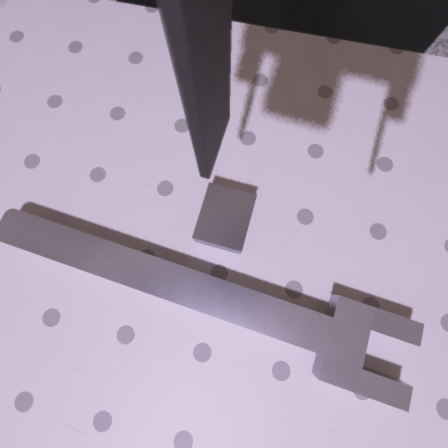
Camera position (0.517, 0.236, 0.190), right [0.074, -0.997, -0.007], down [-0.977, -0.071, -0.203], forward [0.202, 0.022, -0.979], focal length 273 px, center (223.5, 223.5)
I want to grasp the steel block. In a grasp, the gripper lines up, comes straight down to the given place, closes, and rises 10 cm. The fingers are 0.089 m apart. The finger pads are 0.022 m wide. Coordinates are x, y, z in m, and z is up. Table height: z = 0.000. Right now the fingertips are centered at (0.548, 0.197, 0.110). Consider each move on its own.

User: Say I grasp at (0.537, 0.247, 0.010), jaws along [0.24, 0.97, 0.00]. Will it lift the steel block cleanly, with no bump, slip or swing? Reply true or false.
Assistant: true

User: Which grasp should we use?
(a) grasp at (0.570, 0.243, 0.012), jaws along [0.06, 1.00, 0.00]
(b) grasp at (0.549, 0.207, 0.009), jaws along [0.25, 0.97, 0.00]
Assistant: (a)
